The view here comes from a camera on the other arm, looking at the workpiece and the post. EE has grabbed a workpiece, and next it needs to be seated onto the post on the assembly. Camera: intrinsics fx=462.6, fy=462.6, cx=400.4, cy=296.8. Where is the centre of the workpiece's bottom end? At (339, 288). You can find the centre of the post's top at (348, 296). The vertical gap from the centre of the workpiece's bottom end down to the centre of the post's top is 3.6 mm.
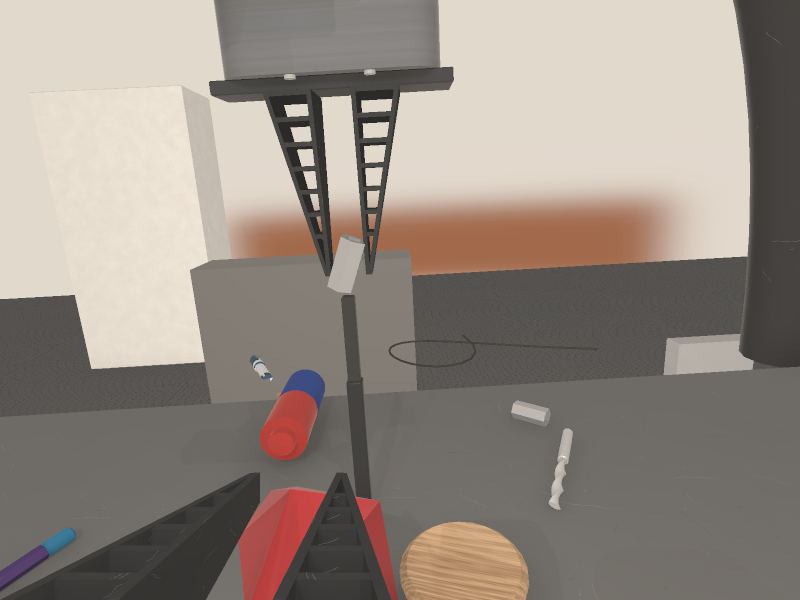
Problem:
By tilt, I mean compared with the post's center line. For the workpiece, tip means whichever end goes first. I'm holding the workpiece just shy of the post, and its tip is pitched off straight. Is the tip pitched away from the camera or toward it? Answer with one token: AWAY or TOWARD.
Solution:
AWAY
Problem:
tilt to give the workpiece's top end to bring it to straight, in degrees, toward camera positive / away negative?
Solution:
-8°
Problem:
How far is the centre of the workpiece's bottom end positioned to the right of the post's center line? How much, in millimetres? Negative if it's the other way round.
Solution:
-3.7
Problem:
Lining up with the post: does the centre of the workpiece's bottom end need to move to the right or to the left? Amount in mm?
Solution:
3.7 mm right
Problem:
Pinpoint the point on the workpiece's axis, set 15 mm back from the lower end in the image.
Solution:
(347, 260)
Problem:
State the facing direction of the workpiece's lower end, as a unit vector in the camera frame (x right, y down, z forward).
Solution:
[-0.30, 0.90, 0.31]
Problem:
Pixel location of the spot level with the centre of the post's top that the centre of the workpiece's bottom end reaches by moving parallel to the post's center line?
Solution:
(340, 295)
